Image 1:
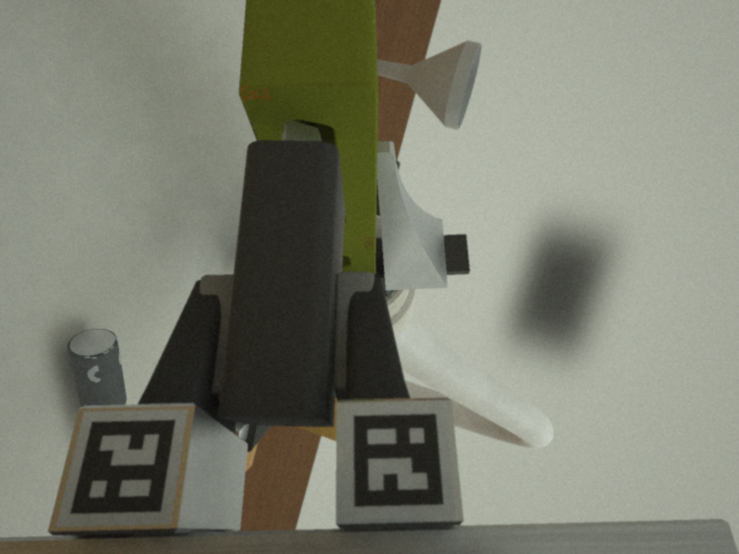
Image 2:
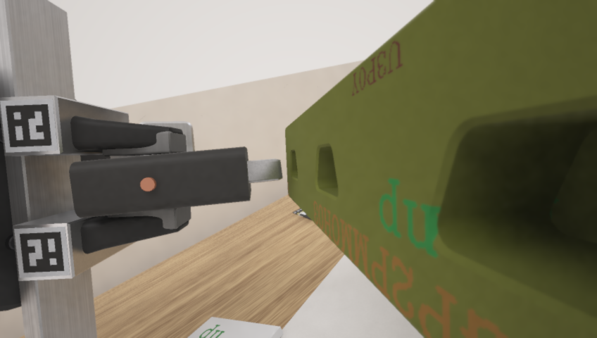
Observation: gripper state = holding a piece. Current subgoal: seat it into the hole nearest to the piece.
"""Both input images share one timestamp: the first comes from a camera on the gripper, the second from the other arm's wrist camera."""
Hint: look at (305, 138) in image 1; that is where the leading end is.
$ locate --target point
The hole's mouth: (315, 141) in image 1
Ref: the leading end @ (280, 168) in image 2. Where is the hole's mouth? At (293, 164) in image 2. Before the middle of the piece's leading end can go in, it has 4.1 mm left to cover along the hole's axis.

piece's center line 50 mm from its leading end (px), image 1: (288, 354)
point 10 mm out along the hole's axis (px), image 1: (314, 177)
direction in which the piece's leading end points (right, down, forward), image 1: [0.02, -0.94, 0.34]
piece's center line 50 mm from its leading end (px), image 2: (140, 181)
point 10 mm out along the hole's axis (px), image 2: (265, 165)
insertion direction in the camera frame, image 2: [0.98, -0.05, 0.17]
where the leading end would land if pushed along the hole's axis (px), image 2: (290, 167)
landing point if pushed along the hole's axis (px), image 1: (305, 123)

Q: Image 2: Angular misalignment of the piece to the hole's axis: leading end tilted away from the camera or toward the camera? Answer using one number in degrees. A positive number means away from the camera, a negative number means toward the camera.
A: -1

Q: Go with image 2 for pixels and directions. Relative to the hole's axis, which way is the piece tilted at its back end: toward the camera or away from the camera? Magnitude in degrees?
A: away, 1°

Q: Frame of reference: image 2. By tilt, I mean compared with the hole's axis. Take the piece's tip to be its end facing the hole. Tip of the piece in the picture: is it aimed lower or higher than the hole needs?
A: higher

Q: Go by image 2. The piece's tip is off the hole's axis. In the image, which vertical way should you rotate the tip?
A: Down

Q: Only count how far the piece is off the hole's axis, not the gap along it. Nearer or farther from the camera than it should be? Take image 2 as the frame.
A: farther

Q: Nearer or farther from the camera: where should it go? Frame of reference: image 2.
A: nearer

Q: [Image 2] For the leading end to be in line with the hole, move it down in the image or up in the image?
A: up

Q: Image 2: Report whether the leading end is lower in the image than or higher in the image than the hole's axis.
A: lower
